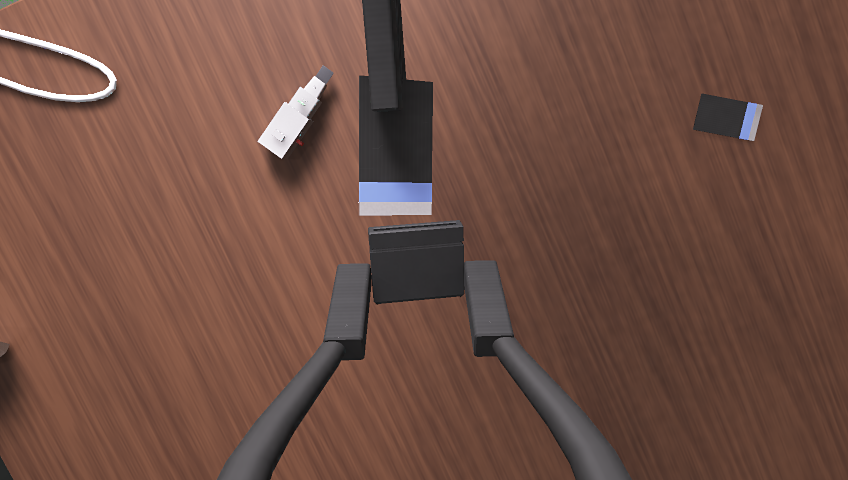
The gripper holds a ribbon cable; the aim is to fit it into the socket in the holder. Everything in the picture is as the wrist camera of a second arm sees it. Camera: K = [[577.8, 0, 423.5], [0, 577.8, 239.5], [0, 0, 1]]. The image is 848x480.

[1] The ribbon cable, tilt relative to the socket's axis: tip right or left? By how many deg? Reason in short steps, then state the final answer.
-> Tip at [396, 215]
30 mm back along its center line: [396, 116]
If it were straight, that would be at [390, 116]
The difference has a component of 6.3 px right
At about 3.37 px/mm, that's 6.3 / 3.37 = 1.9 mm
Its tail end leans asin(1.9 / 30) = 4° that way, so its tip points left
So: left, 4°

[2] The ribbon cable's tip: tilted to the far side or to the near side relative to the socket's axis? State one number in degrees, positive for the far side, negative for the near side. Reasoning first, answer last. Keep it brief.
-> If it were straight, the ribbon cable would be seen about 72° from end-on
It's seen about 87° from end-on
Its tail end leans 87 - 72 = 15° to the far side, so its tip points to the near side
So: -15

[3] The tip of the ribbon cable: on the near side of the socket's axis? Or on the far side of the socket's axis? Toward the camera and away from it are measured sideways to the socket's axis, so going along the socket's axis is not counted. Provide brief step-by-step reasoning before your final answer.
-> Tip at [396, 215], socket at [415, 226]
Gap along the axis ≈ 2.0 mm
Pushed straight in, it lands at [396, 221]
Its miss has a component of 5.9 px to the far side
Scale that way ≈ 1.06 px/mm
Offset = 5.9 / 1.06 = 5.6 mm
So: far side

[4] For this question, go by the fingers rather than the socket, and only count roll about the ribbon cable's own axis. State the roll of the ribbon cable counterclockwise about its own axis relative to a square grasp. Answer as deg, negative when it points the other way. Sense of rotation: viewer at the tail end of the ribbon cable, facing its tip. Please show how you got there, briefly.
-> Across its tip, its midline runs from [359, 215] to [430, 214]
Square in the fingers, that would run from [358, 214] to [434, 215]
So it's rolled about 29° counterclockwise
So: 29

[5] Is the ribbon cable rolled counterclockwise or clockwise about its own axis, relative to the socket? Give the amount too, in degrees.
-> counterclockwise, 16°
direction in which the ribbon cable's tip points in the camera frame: [-0.01, 1.00, 0.10]
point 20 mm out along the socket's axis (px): [412, 160]
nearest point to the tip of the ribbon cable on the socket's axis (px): [415, 219]
